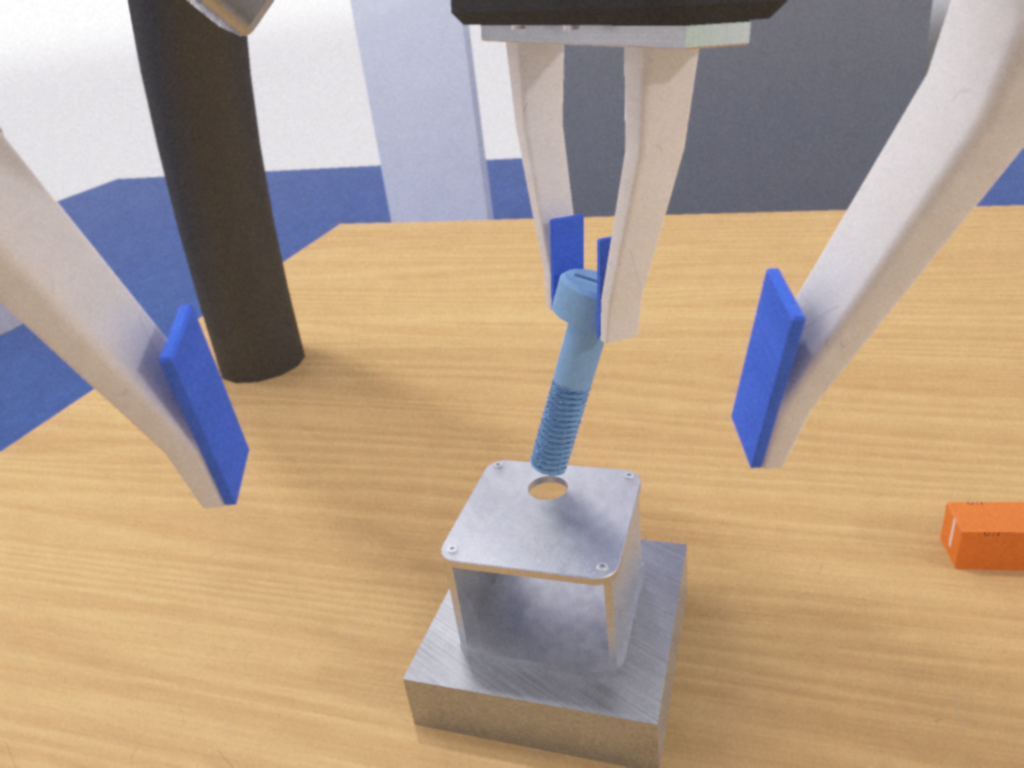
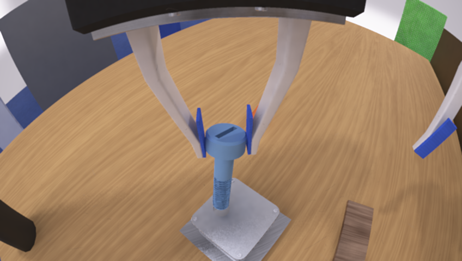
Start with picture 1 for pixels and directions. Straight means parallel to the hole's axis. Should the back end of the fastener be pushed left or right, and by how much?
Left, 19°

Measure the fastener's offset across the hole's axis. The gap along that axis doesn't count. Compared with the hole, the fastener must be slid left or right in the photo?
Left

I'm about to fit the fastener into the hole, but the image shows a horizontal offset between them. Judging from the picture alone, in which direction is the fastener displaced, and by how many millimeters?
Right, 1 mm.
